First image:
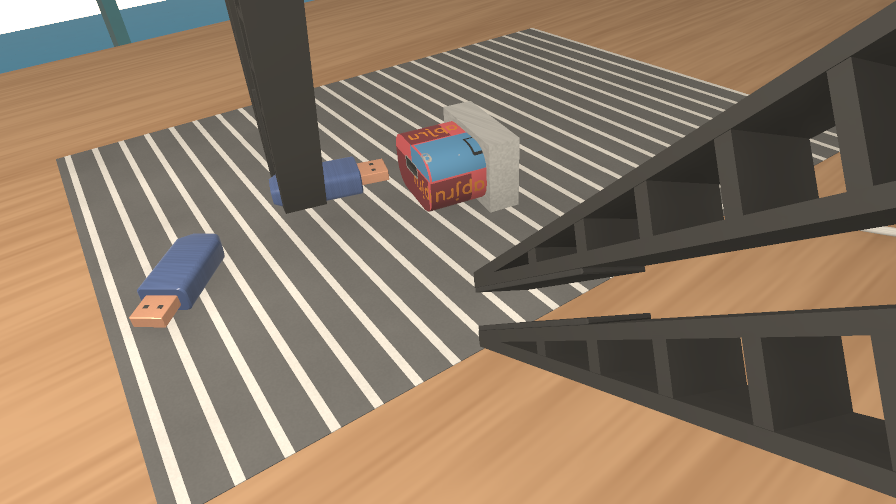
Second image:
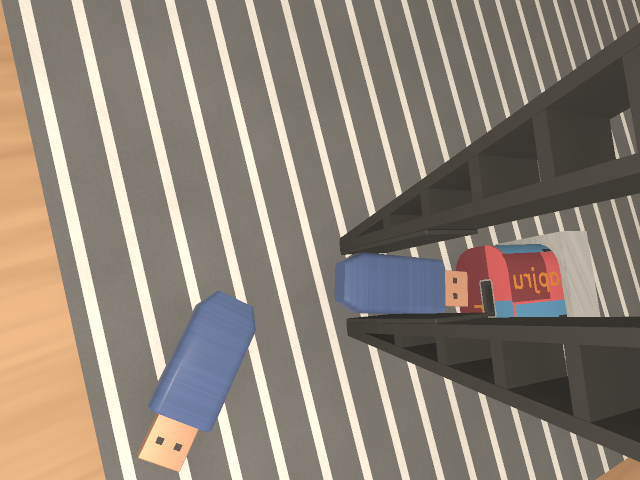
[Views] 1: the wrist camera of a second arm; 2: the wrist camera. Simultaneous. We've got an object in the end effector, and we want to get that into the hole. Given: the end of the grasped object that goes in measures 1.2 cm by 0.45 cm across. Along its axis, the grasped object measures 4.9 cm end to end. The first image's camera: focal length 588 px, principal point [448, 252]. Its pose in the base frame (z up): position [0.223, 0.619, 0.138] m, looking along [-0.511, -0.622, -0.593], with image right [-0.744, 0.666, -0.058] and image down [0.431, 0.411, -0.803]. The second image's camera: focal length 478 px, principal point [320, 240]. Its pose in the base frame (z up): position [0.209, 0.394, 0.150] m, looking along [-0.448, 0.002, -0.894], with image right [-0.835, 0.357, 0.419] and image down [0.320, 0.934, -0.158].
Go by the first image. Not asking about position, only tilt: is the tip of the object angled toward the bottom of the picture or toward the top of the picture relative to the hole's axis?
Down
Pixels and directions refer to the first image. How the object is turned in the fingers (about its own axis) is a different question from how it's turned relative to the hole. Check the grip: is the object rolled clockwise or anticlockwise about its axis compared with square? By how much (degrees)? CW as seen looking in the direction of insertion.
0°
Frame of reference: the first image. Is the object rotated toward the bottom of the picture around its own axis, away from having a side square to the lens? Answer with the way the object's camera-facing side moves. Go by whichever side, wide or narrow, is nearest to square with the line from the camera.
Yes
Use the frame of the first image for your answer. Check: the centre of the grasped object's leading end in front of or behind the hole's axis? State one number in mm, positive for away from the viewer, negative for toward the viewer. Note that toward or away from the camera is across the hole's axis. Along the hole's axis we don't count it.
3.5
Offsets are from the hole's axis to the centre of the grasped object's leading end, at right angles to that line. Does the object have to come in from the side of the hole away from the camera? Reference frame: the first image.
Yes
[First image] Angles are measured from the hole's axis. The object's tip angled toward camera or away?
toward
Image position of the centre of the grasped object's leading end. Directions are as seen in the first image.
[385, 168]
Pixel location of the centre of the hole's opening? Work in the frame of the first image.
[411, 166]
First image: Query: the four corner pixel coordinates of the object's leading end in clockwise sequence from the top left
[382, 158], [388, 170], [389, 179], [383, 167]
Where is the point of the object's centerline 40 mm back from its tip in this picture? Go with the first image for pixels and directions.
[292, 187]
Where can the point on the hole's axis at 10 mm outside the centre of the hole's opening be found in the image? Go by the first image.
[389, 172]
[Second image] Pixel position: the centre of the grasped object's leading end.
[463, 289]
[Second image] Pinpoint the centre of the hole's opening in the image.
[487, 298]
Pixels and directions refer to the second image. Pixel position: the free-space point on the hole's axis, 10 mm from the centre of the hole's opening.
[466, 300]
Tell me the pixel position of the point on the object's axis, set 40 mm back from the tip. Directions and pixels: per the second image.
[364, 283]
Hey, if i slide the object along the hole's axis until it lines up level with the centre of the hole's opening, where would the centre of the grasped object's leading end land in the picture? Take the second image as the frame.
[486, 287]
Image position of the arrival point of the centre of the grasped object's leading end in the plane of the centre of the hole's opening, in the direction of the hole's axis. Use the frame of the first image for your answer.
[408, 163]
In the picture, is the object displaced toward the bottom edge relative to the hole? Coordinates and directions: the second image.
No
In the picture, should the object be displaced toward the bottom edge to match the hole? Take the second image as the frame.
Yes
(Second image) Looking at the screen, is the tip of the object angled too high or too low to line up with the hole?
Too low
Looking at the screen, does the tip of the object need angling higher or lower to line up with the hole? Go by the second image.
Higher
